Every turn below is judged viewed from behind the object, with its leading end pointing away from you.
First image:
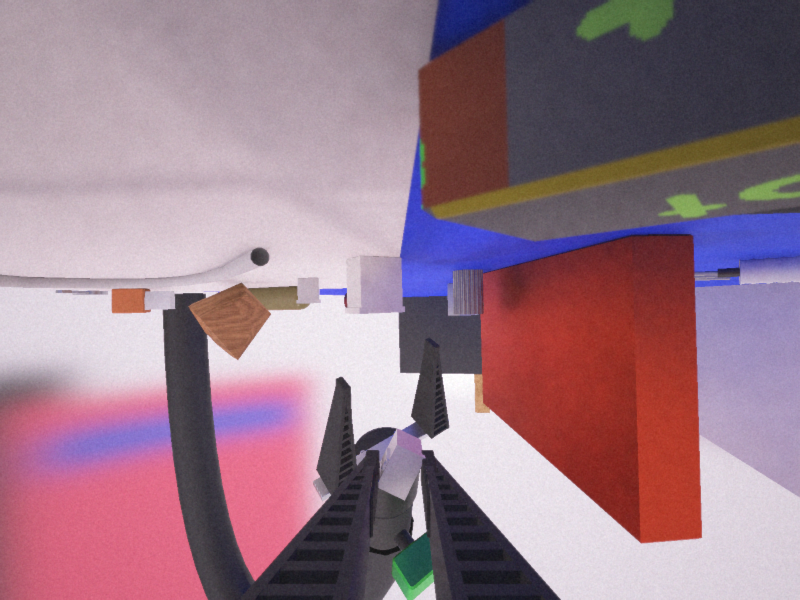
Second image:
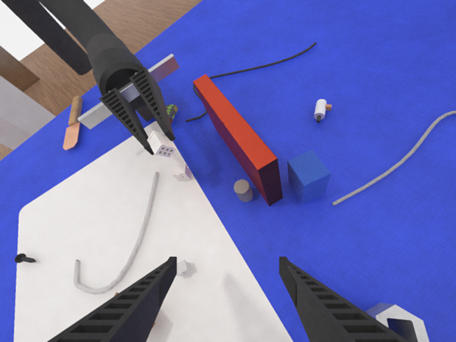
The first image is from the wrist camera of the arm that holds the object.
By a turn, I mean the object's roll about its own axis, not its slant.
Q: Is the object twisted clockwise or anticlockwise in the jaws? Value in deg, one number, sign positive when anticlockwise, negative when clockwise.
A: -26
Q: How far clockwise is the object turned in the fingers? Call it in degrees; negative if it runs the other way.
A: 26
